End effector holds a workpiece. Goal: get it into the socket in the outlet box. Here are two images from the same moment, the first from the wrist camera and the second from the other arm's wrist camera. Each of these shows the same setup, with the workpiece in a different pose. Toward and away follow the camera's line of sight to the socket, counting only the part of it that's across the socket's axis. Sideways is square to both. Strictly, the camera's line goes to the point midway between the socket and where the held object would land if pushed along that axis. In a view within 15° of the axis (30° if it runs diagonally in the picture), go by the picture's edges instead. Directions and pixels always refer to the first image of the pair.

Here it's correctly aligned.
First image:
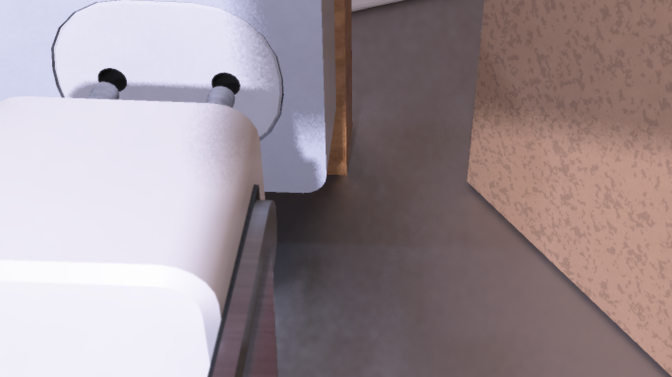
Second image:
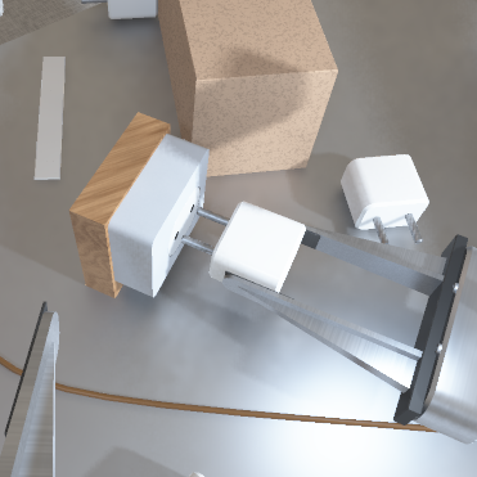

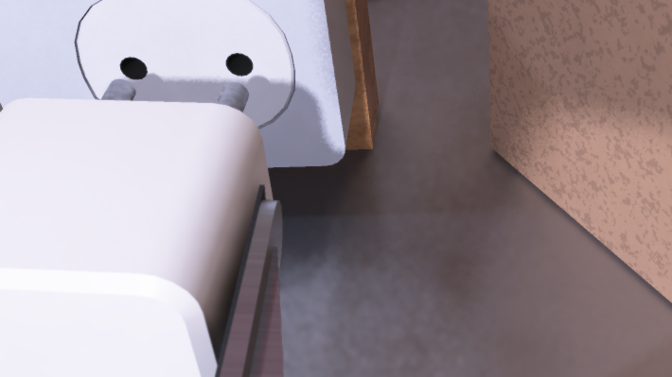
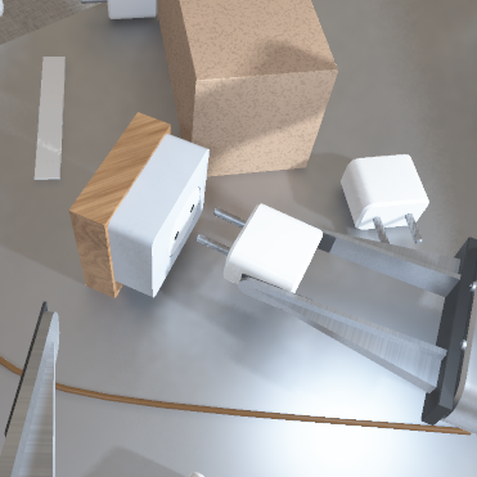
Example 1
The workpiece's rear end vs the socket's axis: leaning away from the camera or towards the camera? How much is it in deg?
away, 2°
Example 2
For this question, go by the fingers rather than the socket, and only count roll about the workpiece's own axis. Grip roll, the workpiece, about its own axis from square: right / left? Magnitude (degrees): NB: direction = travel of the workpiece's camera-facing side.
left, 4°
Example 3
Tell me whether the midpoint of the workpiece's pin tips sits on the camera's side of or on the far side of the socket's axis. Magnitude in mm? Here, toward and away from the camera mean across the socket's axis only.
camera's side, 3.2 mm
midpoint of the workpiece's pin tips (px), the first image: [179, 89]

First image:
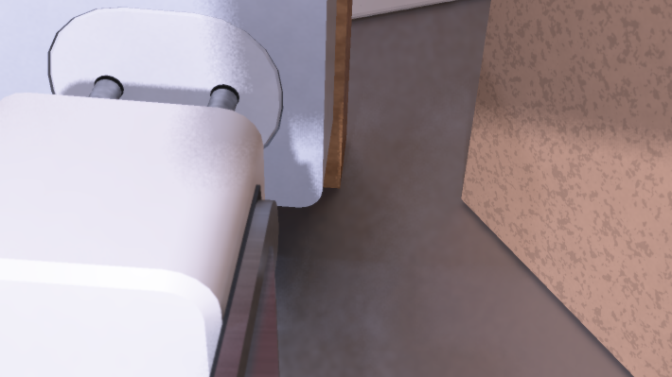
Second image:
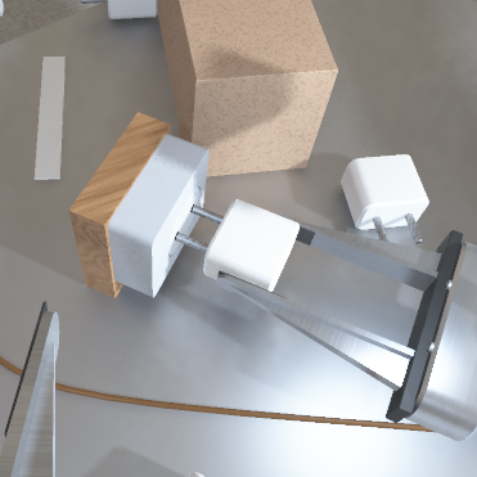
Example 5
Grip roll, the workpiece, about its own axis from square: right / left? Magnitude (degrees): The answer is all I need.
right, 3°
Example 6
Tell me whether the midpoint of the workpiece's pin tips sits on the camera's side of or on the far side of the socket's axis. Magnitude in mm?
far side, 0.1 mm
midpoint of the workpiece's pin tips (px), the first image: [166, 93]

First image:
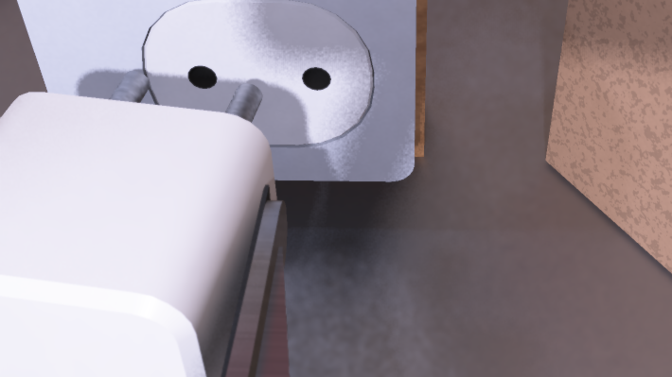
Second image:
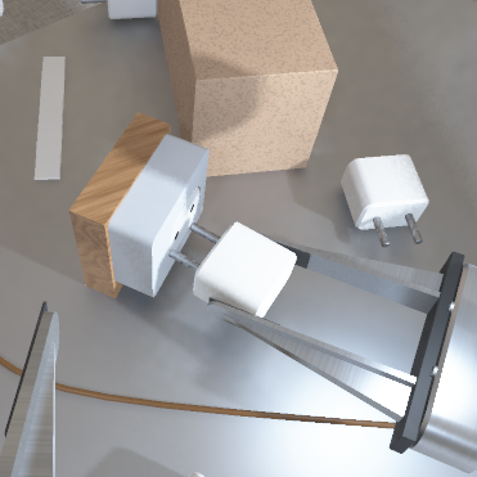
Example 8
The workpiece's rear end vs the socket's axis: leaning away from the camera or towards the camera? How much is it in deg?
away, 3°
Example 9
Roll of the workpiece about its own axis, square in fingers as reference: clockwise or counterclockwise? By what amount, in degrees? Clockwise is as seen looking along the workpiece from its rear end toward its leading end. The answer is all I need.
counterclockwise, 1°
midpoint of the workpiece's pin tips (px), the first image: [194, 85]

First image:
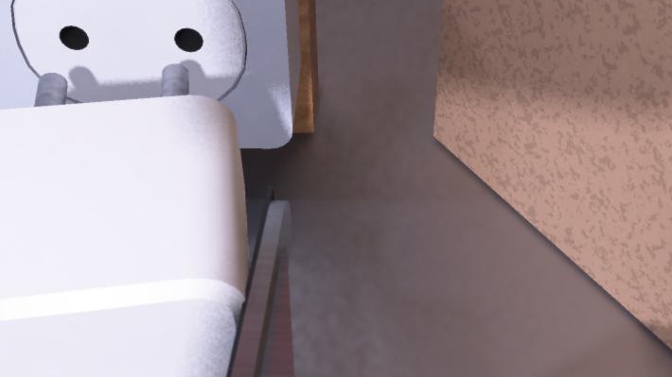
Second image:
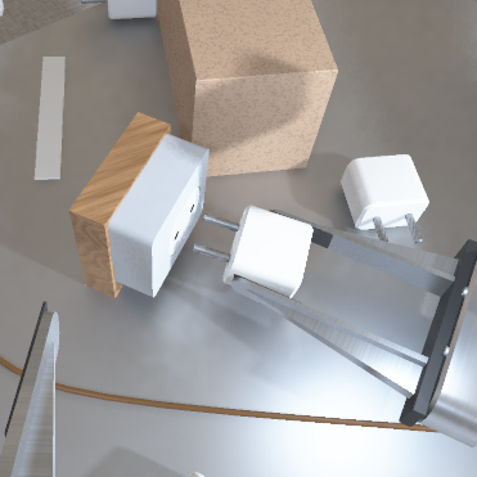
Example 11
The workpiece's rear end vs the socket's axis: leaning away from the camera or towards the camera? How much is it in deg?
away, 2°
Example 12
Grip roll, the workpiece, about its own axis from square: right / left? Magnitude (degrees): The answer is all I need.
right, 1°
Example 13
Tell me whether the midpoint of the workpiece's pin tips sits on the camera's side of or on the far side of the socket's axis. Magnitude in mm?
far side, 2.0 mm
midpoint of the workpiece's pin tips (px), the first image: [115, 76]
